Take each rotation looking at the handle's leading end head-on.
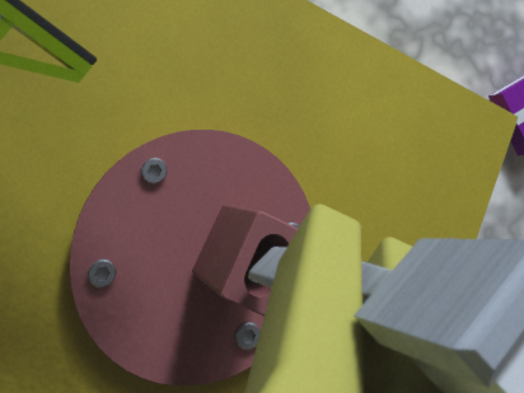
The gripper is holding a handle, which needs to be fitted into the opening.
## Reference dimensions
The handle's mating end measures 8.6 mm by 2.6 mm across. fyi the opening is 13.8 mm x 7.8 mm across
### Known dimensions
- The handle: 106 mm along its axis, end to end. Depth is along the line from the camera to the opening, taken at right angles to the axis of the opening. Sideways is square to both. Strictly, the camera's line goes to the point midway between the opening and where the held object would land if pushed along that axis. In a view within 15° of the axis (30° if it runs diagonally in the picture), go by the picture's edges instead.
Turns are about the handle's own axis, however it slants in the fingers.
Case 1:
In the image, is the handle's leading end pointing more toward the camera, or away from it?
away
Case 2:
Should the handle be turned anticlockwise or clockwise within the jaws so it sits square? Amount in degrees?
clockwise, 21.9°
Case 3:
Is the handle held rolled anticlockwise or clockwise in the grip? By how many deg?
anticlockwise, 21.9°
